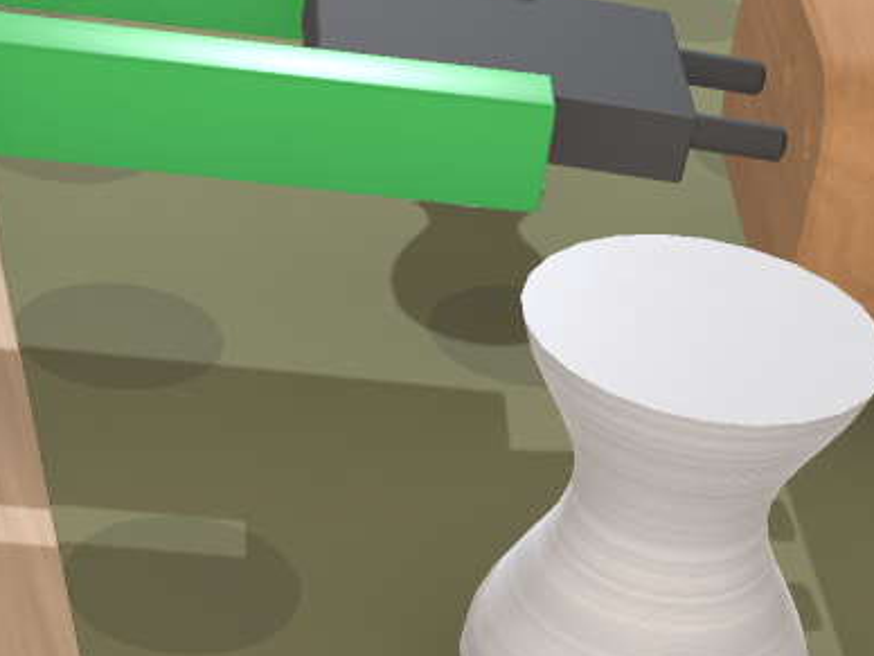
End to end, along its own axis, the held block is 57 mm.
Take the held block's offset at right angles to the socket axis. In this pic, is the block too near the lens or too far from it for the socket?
Too far
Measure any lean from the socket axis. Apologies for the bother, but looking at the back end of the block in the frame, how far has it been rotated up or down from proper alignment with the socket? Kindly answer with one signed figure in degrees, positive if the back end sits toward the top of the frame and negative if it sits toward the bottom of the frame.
+2.4°
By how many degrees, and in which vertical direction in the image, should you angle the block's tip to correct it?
2.4° up
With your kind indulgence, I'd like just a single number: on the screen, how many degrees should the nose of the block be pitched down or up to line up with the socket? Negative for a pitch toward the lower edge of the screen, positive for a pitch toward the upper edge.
+2.4°
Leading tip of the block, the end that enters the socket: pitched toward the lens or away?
Away
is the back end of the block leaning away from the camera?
no
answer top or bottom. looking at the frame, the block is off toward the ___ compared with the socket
bottom
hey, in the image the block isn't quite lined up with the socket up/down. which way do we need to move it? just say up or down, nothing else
up
